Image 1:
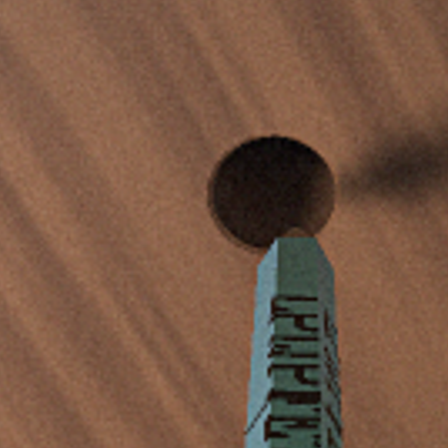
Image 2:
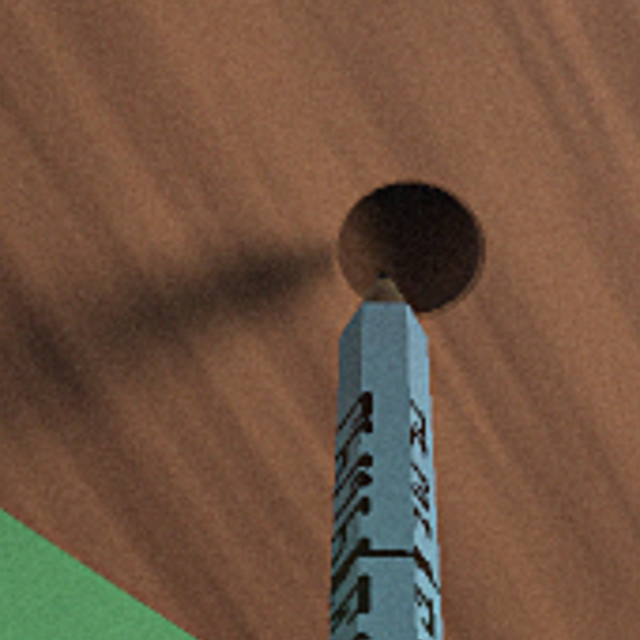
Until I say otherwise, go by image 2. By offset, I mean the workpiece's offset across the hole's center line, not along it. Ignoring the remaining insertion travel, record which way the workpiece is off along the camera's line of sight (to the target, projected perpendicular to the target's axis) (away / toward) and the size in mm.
Toward, 0.9 mm

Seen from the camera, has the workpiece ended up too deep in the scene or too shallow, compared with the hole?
Too shallow

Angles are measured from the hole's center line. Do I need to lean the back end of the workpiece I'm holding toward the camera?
Yes.

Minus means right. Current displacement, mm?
3.0 mm

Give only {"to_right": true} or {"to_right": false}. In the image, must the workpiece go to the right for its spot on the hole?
{"to_right": true}
